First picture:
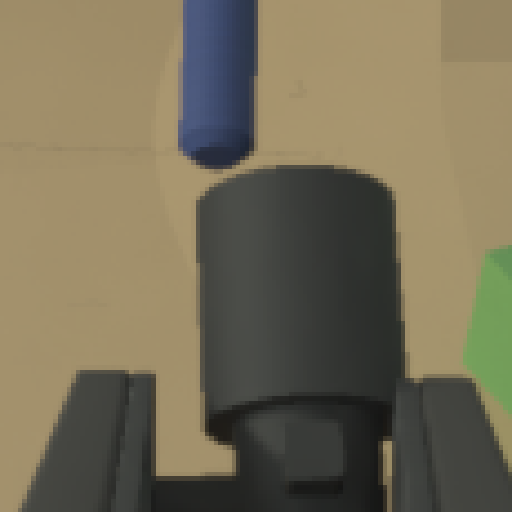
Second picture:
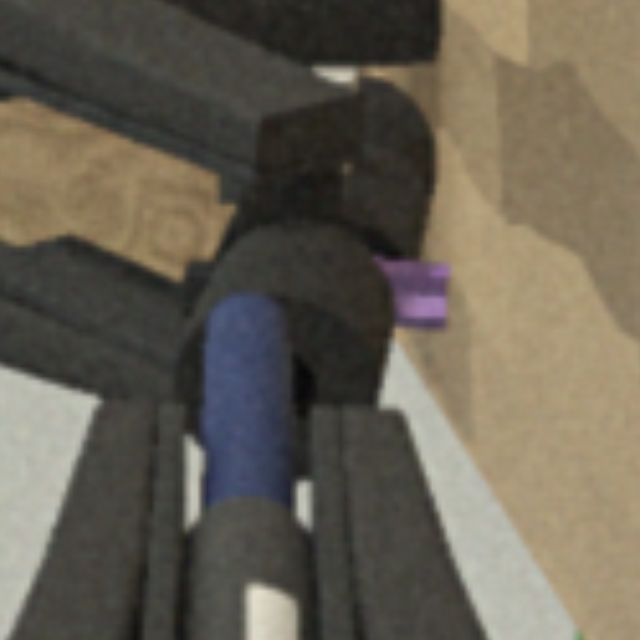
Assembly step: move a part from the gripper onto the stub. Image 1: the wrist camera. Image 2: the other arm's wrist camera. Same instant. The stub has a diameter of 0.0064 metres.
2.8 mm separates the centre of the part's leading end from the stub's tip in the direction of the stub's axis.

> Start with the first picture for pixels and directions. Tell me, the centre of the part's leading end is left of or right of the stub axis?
Right

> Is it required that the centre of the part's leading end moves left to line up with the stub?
Yes

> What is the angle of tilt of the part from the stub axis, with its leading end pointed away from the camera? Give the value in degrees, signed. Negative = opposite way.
-7

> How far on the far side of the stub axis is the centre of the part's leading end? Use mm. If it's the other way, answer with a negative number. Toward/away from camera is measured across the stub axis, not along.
2.1

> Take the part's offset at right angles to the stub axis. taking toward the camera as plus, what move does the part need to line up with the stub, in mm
+2.1 mm

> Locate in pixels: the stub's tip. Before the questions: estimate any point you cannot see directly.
(216, 158)

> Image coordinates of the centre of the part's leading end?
(294, 202)

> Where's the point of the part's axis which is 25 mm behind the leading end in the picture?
(310, 499)

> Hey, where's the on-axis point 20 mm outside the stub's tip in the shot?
(210, 379)

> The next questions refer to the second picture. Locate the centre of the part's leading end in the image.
(274, 389)

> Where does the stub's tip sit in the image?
(248, 326)

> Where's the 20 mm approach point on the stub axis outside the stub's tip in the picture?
(248, 236)

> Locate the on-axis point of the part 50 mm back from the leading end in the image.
(333, 210)

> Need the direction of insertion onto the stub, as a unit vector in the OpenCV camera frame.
[-0.09, 0.29, -0.95]

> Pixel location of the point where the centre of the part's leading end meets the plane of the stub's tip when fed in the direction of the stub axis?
(275, 403)

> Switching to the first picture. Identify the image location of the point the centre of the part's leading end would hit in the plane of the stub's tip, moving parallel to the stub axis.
(294, 172)

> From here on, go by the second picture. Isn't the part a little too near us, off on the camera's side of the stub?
No

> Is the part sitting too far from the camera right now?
Yes
